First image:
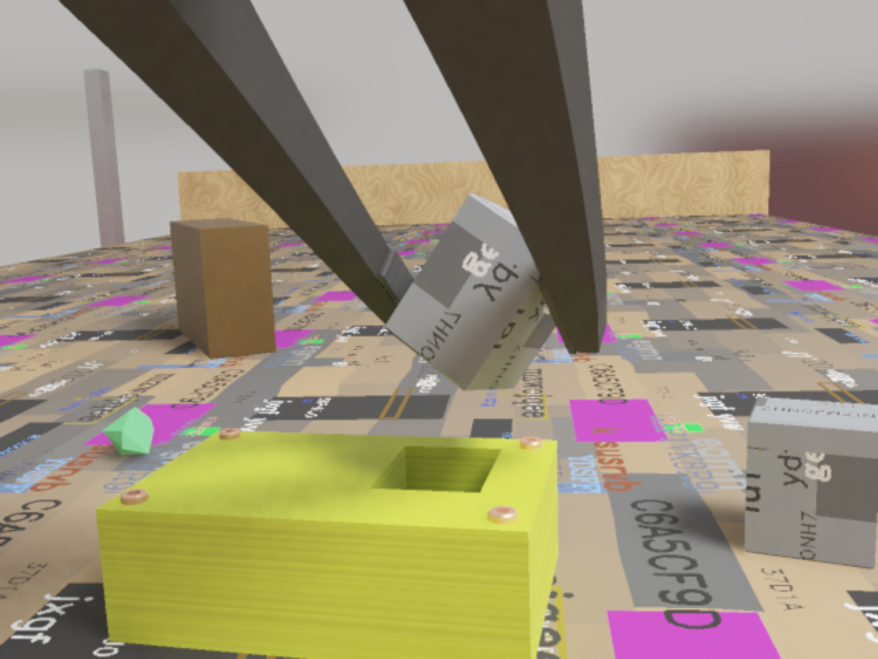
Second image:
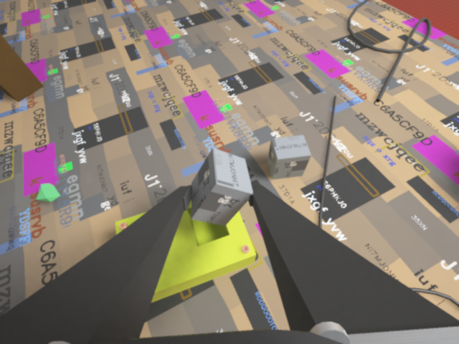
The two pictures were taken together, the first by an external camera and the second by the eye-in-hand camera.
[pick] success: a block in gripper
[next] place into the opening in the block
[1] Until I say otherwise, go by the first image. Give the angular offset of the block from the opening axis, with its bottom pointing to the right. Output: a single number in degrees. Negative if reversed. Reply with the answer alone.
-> -34
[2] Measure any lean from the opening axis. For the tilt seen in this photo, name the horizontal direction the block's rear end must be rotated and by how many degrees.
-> Left, 34°
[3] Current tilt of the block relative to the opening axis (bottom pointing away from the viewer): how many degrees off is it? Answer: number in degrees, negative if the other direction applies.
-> 4
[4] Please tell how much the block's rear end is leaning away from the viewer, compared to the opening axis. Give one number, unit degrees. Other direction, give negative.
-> -4
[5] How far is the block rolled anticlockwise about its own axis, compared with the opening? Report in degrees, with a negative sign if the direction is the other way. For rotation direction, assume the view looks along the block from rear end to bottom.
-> -16
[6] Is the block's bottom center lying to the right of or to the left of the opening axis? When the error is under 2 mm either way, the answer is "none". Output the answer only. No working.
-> right
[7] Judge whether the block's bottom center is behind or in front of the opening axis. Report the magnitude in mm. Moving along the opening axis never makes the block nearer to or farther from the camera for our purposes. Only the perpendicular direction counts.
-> behind, 1 mm
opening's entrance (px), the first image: (439, 467)
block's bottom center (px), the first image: (450, 360)
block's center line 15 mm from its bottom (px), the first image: (488, 304)
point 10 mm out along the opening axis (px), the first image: (437, 424)
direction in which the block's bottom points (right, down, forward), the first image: [-0.53, 0.82, 0.20]
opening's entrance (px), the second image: (207, 221)
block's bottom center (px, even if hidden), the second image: (207, 204)
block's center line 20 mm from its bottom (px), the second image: (221, 184)
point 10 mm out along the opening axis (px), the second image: (206, 216)
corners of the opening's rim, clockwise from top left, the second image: (187, 208), (217, 198), (229, 234), (197, 246)
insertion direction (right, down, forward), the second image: [0.04, 0.53, 0.84]
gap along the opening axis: 24 mm
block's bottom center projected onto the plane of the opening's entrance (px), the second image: (211, 218)
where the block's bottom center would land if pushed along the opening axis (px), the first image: (454, 465)
